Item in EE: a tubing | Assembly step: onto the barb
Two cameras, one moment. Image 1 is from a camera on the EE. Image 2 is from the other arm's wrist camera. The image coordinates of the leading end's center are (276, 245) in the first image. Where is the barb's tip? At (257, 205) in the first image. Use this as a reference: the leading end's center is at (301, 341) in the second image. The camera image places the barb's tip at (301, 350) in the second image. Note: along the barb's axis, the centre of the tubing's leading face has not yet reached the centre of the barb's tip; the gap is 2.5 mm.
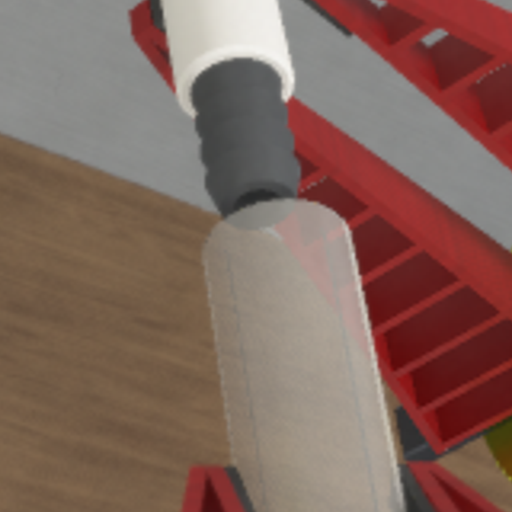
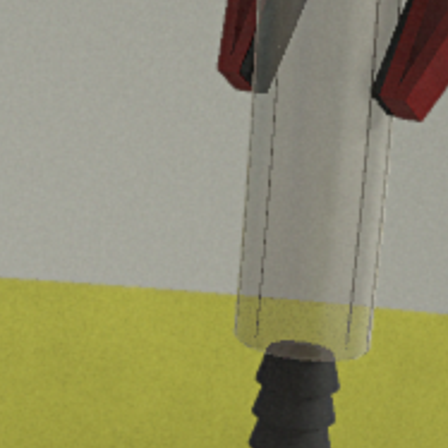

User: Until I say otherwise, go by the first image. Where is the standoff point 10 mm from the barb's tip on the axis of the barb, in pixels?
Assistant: (270, 277)
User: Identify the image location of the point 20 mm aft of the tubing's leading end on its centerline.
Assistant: (302, 394)
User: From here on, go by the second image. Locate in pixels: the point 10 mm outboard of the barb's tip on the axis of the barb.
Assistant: (309, 273)
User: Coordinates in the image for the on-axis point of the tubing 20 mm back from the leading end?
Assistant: (317, 179)
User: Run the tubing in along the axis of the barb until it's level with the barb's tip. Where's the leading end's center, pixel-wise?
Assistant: (299, 361)
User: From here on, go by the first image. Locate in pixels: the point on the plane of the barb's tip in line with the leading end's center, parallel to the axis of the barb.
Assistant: (273, 228)
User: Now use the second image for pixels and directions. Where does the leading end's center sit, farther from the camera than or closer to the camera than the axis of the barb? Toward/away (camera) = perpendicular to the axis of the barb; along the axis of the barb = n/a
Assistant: Closer
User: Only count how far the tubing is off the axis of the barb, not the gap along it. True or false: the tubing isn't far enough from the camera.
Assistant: True
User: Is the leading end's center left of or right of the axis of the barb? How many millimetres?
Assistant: 0.1 mm left
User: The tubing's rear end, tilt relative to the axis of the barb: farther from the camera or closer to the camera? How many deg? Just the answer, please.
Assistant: 0.1° farther
